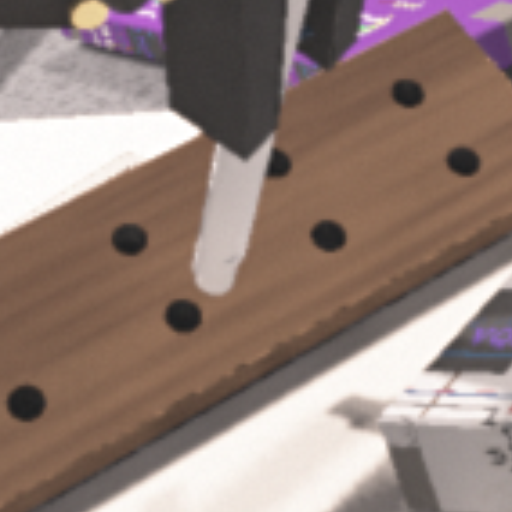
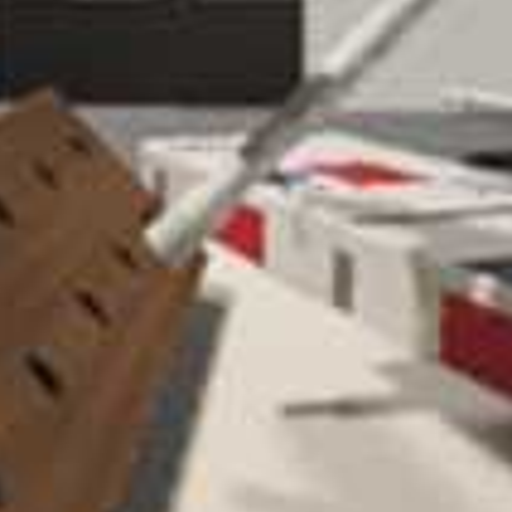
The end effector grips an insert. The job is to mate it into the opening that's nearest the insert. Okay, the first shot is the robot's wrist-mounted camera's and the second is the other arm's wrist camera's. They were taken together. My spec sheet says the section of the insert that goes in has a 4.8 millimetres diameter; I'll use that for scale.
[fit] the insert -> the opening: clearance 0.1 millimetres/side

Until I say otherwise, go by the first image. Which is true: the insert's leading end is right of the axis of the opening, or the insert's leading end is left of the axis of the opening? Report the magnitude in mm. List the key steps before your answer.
Leading end at (214,278), opening at (183,316)
Gap along the axis ≈ 8.1 mm
Pushed straight in, it lands at (209,307)
Its miss has a component of 23.5 px right
Scale that way ≈ 7.71 px/mm
Offset = 23.5 / 7.71 = 3.0 mm
So: 3.0 mm right
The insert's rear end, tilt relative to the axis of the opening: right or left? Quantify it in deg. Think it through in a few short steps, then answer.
Leading end at (214,278)
20 mm back along its center line: (233,194)
If it were straight, that would be at (230,198)
The difference has a component of 2.1 px right
At about 8.55 px/mm, that's 2.1 / 8.55 = 0.2 mm
Its rear end leans asin(0.2 / 20) = 1° that way, so its leading end points left
So: 1° right
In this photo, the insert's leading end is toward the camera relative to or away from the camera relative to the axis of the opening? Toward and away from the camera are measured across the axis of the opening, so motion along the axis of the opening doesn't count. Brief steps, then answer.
The first image: leading end at (214,278), opening at (183,316)
The second image: leading end at (162,250), opening at (94,308)
Let g be the gap along the axis, d the offset away from the first image's camera, and s the offset to the right in the first image
s ≈ 3.0 mm
In the first image it looks 5.3 mm out along the axis: 0.45 g + 0.89 d - 0.01 s = 5.3
In the second image it looks 8.8 mm out along the axis: 0.96 g + 0.18 d + 0.22 s = 8.8
Solving: g = 8.1 mm, d = 1.9 mm
So: Away
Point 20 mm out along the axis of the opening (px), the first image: (196,241)
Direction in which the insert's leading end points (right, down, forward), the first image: [-0.13, 0.57, 0.81]
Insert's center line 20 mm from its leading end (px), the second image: (306,107)
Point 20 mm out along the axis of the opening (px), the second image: (242,169)
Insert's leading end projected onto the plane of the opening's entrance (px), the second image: (104,304)
